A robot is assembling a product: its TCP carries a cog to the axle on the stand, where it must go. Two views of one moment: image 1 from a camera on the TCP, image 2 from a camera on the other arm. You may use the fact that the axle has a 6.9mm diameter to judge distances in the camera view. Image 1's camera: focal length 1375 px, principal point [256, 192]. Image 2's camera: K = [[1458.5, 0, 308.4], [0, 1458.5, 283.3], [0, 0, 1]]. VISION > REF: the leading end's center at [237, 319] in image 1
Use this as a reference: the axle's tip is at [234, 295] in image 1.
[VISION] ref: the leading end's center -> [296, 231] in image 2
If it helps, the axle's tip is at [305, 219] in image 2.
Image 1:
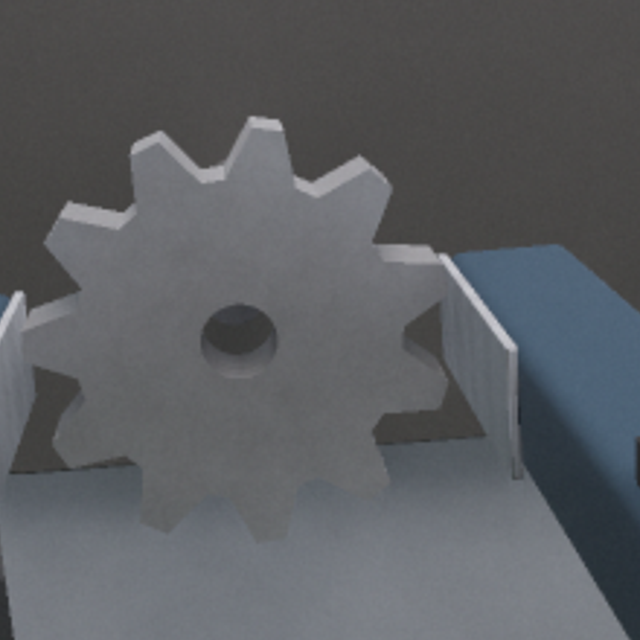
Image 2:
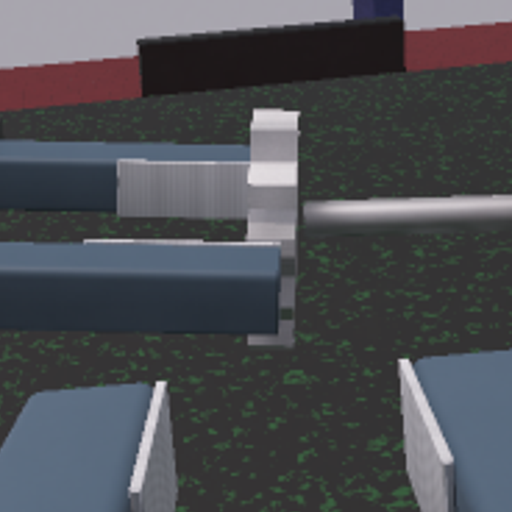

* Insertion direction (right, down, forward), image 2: [1.00, -0.03, -0.05]

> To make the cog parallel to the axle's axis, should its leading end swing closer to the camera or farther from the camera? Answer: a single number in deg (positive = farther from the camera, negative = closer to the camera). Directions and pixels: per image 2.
-3
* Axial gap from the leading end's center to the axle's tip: 1.8 mm
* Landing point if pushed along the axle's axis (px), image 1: [237, 314]
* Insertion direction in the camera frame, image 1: [-0.02, -0.25, 0.97]

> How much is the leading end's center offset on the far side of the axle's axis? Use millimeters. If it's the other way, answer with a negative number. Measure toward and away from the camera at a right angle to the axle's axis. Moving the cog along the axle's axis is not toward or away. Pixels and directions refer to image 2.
0.6
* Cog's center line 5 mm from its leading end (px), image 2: [270, 230]
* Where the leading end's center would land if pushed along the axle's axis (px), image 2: [305, 230]

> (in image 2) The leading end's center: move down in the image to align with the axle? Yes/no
No

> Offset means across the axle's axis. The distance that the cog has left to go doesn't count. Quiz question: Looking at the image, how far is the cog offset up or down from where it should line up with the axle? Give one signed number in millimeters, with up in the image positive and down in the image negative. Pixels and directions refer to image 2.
-2.1 mm
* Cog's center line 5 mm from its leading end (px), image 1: [238, 332]
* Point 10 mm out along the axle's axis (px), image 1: [234, 326]

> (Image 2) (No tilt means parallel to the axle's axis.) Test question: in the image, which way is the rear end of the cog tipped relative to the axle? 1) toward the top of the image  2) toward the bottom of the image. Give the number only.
1

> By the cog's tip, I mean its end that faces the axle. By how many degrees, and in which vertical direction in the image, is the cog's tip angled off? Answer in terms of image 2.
3° down
